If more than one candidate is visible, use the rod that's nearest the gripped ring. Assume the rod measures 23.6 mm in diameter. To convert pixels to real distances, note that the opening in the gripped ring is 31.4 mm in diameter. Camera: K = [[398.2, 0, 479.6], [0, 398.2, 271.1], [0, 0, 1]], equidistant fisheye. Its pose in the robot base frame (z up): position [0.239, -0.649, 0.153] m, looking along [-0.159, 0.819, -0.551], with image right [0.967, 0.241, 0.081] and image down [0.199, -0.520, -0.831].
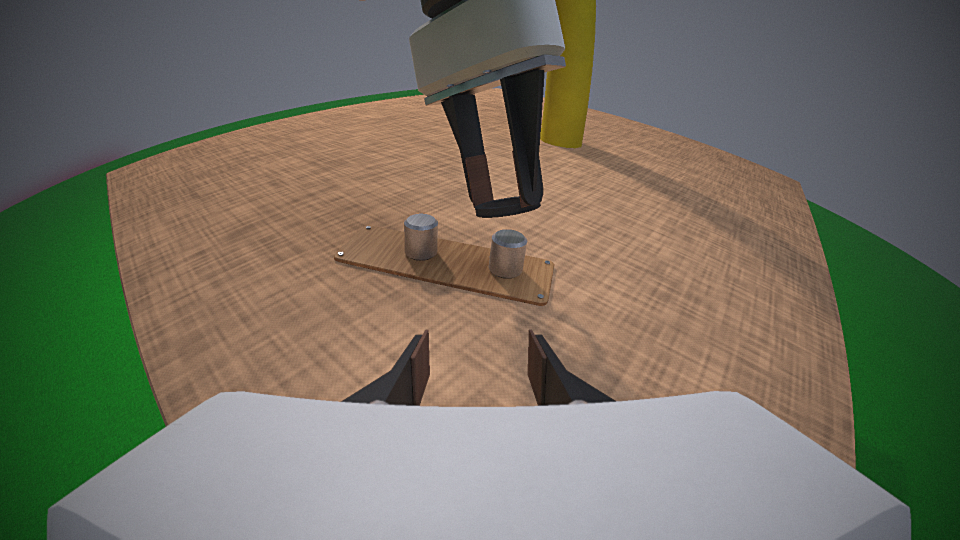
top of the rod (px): x=510, y=236
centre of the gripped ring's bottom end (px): x=508, y=210
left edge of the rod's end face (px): x=495, y=234
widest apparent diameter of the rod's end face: 30 px
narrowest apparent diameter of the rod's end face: 14 px
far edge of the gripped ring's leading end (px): x=511, y=205
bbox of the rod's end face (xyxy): [495, 229, 524, 243]
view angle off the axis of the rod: 62 degrees
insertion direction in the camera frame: [-0.08, 0.83, 0.55]
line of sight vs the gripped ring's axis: 81 degrees
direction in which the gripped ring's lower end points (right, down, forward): [0.17, 0.94, 0.30]
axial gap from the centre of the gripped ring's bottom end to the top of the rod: 20 mm
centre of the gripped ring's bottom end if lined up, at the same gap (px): x=513, y=208
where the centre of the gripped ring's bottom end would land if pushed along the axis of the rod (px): x=505, y=238
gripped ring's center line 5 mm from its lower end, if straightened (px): x=509, y=203
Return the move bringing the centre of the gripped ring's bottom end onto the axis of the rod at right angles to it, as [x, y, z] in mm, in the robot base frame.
[2.6, 3.8, 0.0]
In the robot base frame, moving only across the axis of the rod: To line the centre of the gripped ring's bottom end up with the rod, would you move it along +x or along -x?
+x
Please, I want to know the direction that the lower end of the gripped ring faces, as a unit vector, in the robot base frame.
[0.31, -0.20, -0.93]
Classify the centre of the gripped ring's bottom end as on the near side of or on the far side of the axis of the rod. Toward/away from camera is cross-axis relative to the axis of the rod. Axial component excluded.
near side
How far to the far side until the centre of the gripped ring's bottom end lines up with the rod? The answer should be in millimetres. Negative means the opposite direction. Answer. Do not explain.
3
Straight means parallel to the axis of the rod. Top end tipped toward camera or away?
away
